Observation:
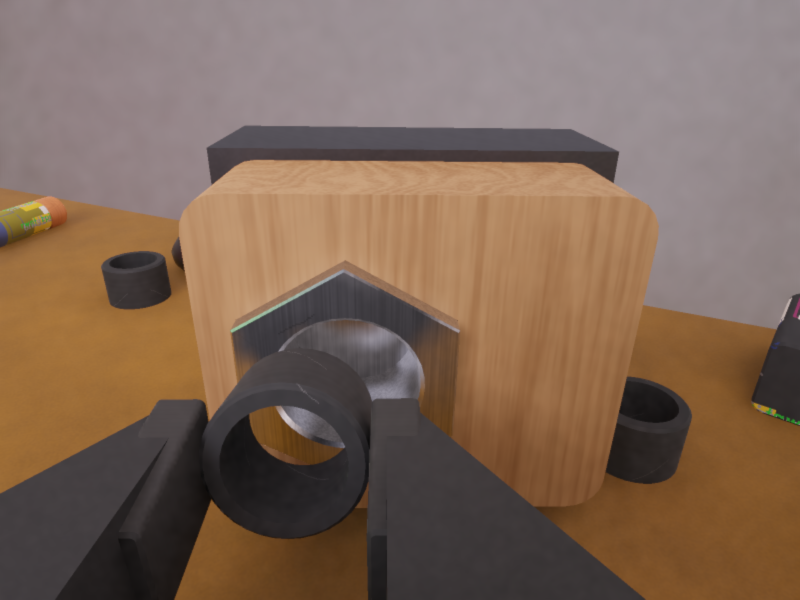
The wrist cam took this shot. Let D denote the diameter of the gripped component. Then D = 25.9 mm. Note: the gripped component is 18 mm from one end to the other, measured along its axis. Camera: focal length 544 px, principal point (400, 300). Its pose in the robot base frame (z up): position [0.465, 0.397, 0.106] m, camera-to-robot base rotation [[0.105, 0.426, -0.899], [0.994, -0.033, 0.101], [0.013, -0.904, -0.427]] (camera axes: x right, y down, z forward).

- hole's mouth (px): (347, 387)
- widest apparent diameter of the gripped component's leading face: 143 px
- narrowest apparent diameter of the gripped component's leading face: 132 px
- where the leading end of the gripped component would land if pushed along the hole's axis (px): (309, 386)

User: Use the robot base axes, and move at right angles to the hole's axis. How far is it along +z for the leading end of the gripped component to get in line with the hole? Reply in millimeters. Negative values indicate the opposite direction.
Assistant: -0.3

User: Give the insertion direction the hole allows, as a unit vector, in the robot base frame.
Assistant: [-1.00, 0.08, 0.00]
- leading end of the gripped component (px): (302, 416)
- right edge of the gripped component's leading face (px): (372, 428)
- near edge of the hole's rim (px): (359, 323)
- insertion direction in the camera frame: [-0.02, -0.43, 0.90]

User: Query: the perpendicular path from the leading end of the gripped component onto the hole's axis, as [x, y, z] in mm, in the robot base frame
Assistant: [0.6, 7.4, -0.3]

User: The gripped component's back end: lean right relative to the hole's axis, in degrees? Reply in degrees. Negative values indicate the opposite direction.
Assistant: -3

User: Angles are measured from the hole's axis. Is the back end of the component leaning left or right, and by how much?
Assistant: Left, 3°
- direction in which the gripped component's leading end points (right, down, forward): [-0.02, -0.21, 0.98]

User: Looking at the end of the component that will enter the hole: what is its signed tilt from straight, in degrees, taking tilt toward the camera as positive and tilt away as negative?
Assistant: -13°

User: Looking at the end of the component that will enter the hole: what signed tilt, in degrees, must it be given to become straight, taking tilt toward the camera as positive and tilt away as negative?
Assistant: 13°

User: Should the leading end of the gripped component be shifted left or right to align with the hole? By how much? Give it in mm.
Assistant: right, 7.4 mm

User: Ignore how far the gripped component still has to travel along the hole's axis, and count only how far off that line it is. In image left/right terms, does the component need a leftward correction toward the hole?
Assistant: No

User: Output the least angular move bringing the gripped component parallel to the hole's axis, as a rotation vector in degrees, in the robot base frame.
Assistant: [1, 13, 0]
